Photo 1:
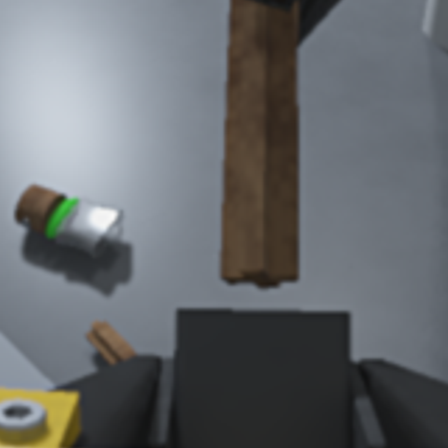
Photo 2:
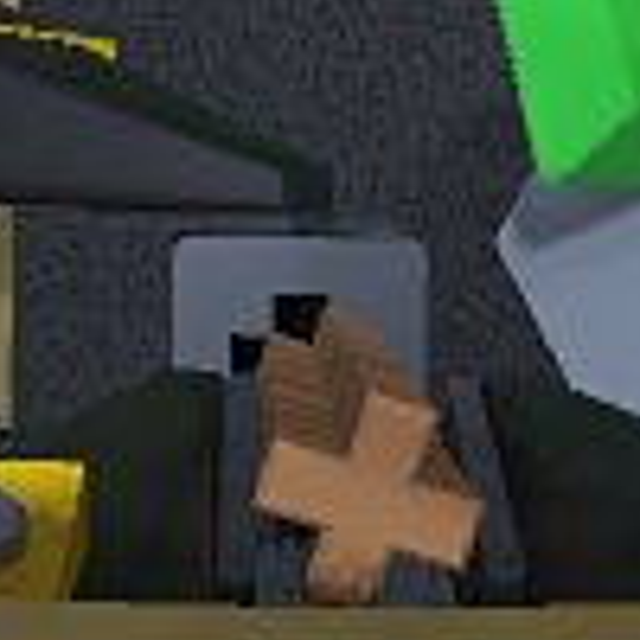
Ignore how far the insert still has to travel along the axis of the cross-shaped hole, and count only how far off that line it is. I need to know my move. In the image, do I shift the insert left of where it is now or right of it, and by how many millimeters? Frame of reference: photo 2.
Left of it, 3 mm

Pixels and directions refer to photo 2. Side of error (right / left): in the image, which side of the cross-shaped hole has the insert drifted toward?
Right

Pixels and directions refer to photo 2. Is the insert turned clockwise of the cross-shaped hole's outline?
Yes.

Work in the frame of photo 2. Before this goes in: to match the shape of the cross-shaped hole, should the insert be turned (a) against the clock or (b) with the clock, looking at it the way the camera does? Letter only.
a

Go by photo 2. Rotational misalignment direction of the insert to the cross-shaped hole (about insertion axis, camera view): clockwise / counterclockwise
clockwise

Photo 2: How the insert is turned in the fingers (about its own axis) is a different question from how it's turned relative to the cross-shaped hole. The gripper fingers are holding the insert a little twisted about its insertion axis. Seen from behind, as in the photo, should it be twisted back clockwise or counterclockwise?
Counterclockwise

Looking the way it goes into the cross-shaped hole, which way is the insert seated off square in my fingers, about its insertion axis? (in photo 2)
Clockwise
